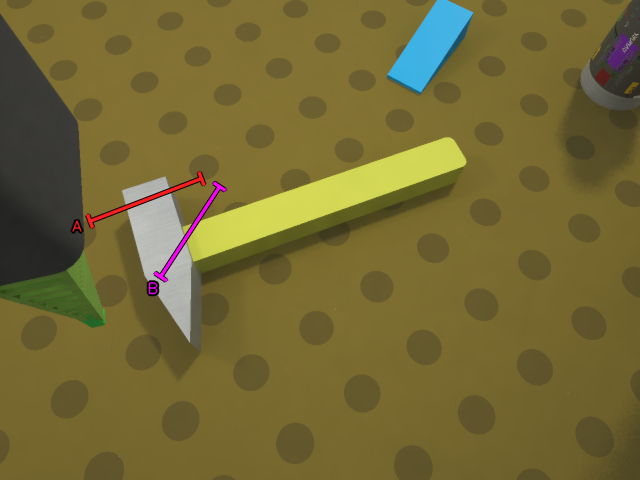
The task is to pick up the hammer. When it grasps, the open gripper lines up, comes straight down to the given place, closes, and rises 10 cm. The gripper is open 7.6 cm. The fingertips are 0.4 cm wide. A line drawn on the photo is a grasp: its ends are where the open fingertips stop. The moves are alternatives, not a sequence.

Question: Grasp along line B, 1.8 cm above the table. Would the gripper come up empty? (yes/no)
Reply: yes

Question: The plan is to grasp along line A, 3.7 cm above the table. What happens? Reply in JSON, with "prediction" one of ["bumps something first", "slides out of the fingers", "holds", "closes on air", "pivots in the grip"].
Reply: {"prediction": "closes on air"}
